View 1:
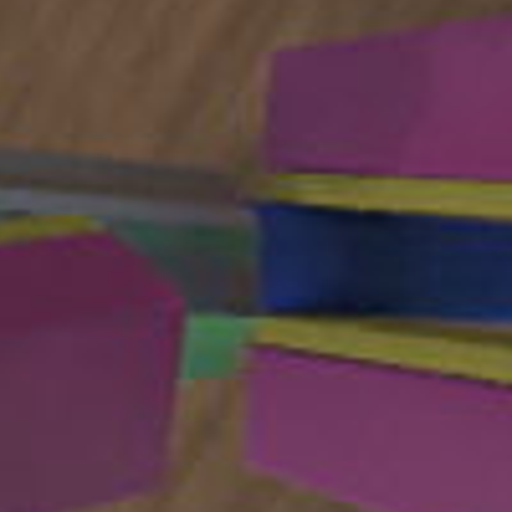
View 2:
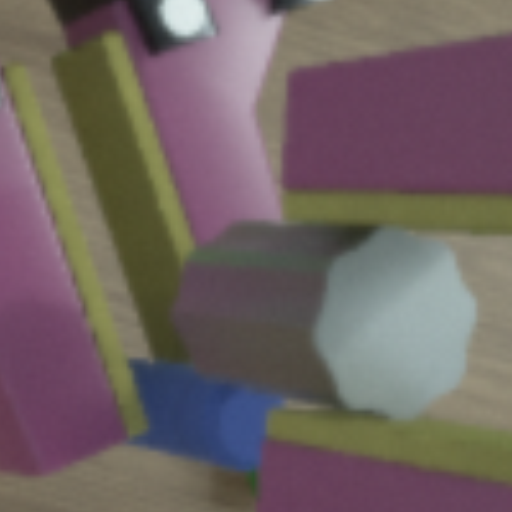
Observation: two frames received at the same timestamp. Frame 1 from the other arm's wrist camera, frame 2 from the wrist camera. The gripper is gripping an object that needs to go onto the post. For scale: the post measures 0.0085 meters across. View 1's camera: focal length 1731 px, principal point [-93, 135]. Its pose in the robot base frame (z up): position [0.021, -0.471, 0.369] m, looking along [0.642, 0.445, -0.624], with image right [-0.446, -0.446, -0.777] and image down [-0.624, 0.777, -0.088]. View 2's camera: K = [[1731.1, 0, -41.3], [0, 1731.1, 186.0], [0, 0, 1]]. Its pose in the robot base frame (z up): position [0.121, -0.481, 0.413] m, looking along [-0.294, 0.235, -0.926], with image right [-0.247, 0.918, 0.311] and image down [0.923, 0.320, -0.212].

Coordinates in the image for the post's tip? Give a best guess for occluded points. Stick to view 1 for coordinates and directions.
[140, 248]
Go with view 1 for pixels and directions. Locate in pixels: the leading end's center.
[200, 276]
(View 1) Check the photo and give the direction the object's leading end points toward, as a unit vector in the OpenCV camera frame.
[0.90, 0.09, 0.43]
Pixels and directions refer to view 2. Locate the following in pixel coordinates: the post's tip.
[251, 423]
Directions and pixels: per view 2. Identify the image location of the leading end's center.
[244, 306]
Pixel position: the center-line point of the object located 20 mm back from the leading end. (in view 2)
[388, 322]
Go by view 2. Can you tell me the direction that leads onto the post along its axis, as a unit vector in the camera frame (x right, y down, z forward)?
[-0.38, 0.03, 0.92]
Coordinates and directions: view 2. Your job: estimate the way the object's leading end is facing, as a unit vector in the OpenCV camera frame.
[-0.39, 0.00, 0.92]
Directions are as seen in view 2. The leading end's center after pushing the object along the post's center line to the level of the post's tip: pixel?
[230, 305]
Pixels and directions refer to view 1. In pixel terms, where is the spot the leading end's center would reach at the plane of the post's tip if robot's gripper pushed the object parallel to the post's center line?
[228, 277]
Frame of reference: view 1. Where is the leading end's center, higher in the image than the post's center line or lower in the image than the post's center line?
lower
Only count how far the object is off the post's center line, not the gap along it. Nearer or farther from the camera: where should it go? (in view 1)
farther
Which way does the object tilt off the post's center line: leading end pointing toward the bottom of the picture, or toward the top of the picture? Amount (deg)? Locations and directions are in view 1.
down, 0.1°
